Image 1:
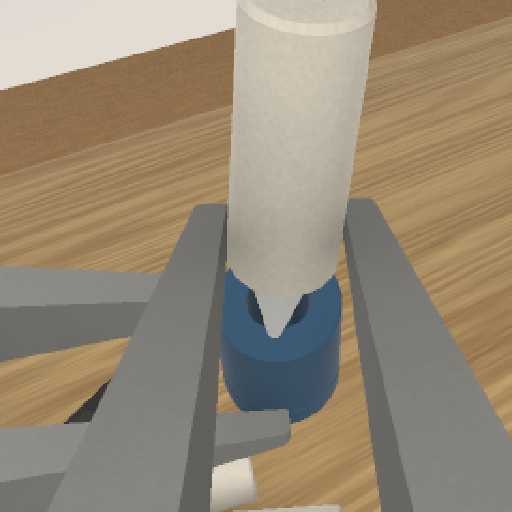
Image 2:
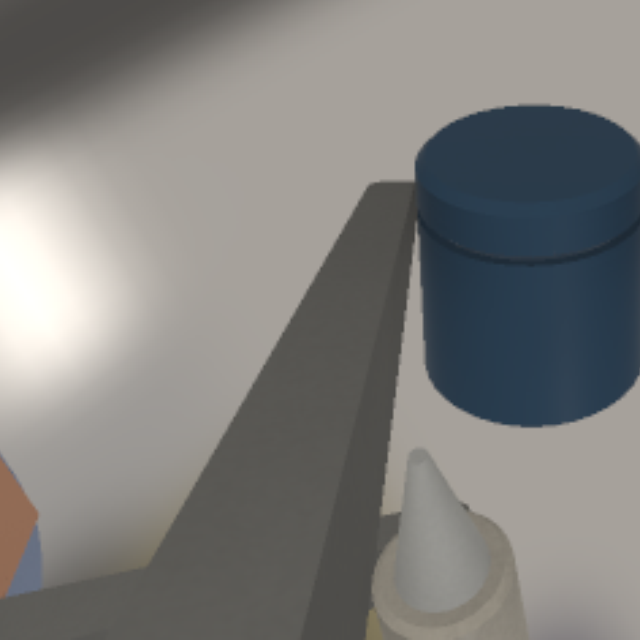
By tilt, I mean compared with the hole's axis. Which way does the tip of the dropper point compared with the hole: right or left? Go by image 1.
Left
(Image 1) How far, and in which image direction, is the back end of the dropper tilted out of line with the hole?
5.8° to the right
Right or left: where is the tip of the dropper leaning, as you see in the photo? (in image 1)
left
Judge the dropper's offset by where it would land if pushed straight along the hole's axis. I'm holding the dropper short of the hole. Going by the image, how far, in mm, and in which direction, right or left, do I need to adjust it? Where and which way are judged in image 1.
0.9 mm, right
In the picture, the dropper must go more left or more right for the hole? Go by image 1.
More right
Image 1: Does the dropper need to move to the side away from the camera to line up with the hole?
Yes
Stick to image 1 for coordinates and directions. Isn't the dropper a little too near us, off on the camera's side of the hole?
Yes
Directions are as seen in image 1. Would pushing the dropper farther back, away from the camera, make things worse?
No
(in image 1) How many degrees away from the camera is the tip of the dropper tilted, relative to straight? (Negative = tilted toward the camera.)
-6.6°
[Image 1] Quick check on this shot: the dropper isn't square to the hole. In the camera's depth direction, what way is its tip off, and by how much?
Toward the camera, 6.6°
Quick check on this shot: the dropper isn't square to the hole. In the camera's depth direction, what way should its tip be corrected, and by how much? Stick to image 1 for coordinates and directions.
Away from the camera, 6.6°
